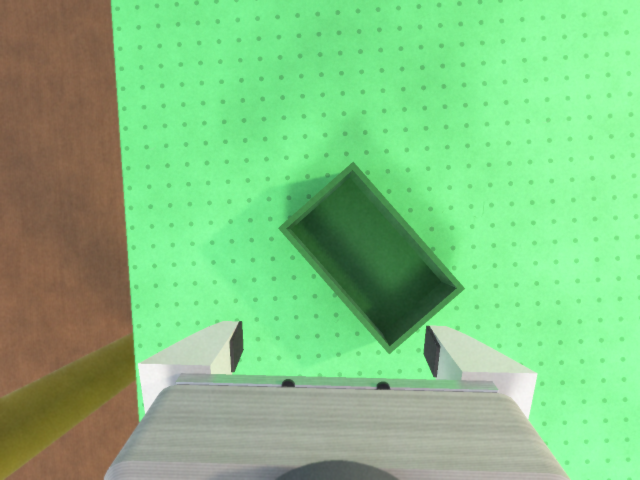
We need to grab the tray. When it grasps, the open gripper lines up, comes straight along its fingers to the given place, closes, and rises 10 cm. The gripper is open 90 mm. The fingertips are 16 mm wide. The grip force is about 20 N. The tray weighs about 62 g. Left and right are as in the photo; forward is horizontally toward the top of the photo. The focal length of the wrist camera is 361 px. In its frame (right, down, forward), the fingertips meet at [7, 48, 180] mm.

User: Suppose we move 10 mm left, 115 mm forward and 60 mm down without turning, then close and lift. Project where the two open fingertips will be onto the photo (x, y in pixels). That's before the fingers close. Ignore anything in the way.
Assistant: [249, 136] and [385, 138]

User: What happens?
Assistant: The fingers miss it, and close on air.
